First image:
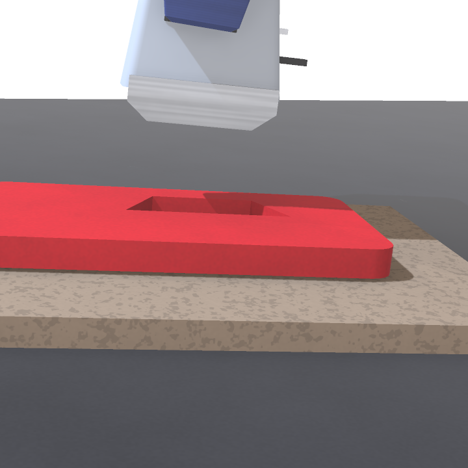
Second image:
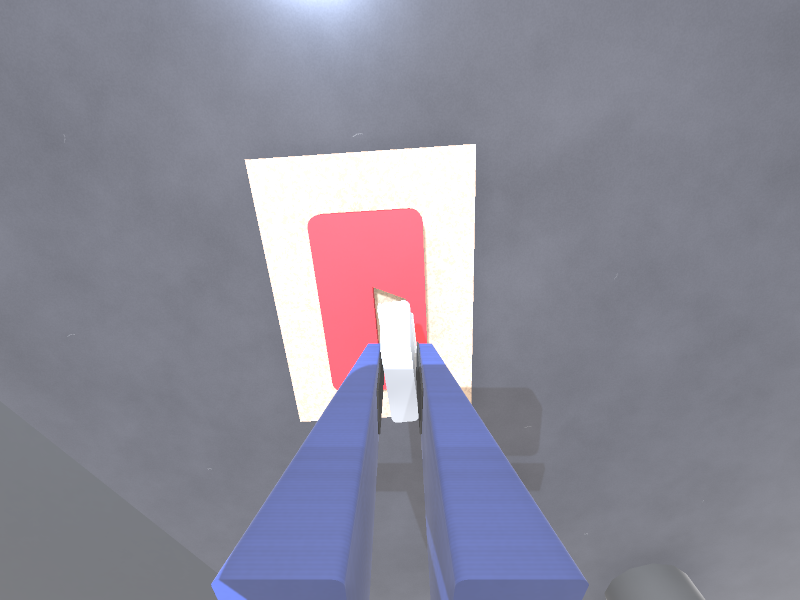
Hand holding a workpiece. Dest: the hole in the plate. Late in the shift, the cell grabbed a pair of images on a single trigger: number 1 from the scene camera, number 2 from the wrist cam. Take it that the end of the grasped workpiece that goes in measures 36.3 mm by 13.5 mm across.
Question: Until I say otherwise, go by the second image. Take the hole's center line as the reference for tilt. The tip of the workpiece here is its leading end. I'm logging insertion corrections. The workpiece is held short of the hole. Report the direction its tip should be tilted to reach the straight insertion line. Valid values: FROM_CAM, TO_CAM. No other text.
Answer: FROM_CAM
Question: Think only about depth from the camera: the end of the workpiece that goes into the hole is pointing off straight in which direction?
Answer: Toward the camera
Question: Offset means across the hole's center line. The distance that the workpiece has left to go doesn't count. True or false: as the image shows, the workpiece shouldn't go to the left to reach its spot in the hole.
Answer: False
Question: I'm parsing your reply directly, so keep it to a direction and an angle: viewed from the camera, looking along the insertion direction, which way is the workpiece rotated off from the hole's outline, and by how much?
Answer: counterclockwise 3°
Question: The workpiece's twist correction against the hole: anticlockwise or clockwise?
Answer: The twist correction is clockwise.
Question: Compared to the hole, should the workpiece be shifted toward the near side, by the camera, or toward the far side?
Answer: Toward the far side, 3.6 mm.
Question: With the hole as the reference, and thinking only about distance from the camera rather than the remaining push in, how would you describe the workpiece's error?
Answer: Closer to the camera than the target
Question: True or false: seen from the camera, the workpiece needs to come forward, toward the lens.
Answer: False
